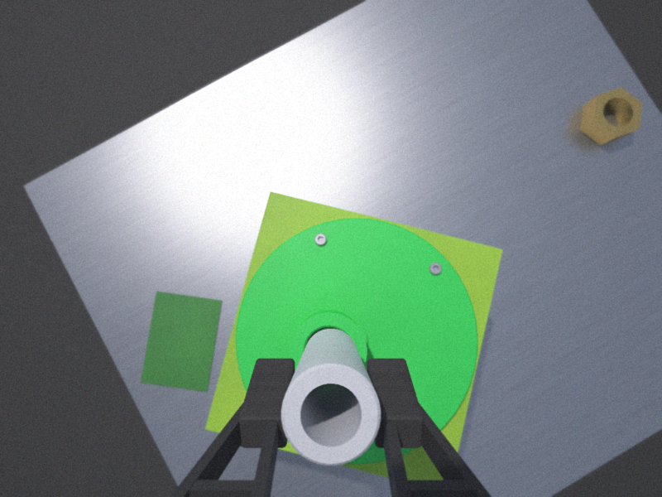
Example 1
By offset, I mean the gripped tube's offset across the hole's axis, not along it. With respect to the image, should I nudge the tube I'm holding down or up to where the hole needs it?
down
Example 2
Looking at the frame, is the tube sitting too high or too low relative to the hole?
Too high
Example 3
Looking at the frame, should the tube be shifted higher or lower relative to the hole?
Lower
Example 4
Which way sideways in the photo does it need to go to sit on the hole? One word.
left
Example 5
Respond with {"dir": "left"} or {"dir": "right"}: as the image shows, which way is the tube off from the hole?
{"dir": "right"}
